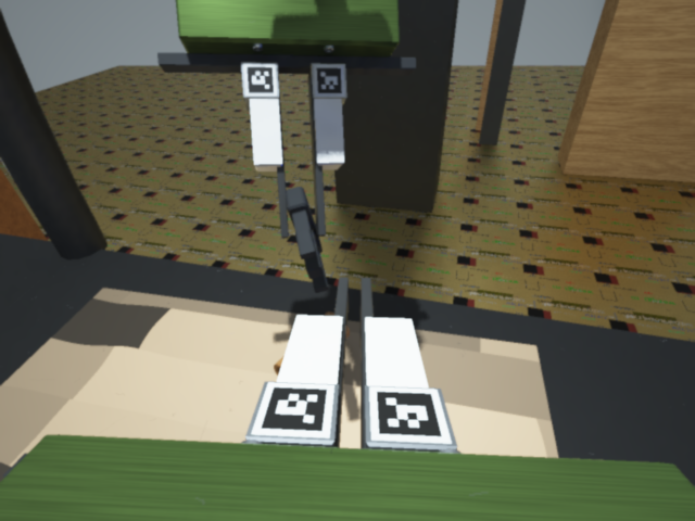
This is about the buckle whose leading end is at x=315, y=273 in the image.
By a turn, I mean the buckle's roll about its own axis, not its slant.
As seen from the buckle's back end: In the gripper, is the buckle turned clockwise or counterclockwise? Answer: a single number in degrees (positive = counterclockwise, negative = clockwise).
-14

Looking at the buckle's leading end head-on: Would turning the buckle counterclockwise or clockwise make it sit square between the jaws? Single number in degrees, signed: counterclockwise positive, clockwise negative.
-14

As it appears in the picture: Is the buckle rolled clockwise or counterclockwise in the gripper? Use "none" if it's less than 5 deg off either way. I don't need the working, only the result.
Counterclockwise
